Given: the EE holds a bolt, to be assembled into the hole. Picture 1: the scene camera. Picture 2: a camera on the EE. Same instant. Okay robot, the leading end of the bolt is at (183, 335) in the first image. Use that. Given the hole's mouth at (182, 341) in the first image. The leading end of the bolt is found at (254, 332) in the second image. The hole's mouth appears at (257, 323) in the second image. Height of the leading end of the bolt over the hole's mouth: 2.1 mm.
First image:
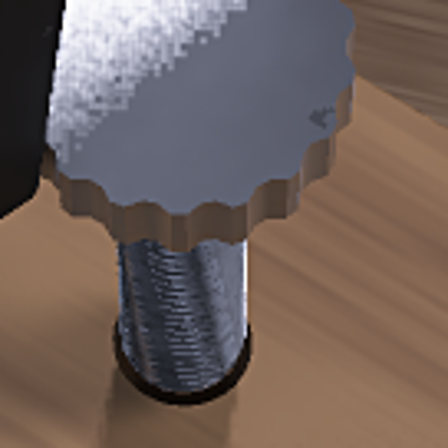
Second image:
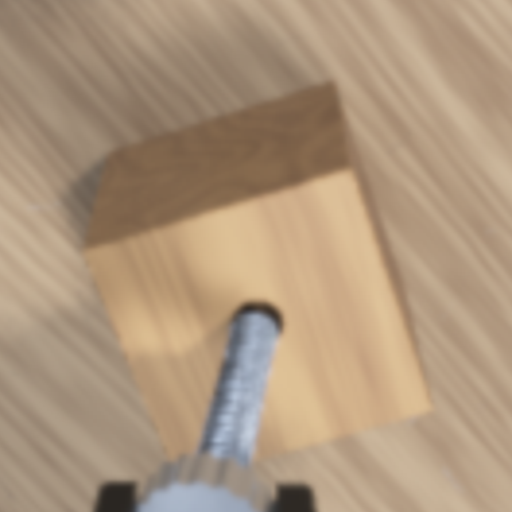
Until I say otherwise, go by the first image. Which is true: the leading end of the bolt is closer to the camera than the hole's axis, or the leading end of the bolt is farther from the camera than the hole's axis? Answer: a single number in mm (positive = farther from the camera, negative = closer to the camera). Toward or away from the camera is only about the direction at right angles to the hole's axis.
-1

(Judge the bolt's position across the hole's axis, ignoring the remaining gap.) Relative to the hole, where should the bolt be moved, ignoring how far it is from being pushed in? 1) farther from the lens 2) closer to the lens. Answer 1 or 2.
1

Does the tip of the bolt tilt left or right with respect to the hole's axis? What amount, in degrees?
3 degrees right

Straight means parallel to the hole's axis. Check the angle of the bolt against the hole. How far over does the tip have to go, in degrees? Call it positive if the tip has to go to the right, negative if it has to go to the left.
-3°

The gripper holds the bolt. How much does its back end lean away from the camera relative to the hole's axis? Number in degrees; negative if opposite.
-9

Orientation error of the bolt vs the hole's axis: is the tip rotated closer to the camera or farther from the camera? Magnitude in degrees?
9 degrees farther

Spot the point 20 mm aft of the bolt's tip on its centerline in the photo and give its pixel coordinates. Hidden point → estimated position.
(182, 228)

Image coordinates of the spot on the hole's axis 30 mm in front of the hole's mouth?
(215, 109)

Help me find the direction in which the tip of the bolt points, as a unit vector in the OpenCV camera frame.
[-0.02, 0.46, 0.89]

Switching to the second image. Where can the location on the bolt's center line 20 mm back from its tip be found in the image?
(236, 406)

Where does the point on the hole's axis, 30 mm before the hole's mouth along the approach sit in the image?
(258, 425)

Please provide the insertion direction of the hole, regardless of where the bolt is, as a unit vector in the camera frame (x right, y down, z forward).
[0.02, -0.31, 0.95]

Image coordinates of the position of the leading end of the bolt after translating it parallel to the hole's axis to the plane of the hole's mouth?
(254, 326)

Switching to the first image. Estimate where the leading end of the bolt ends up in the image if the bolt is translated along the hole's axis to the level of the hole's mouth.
(181, 350)
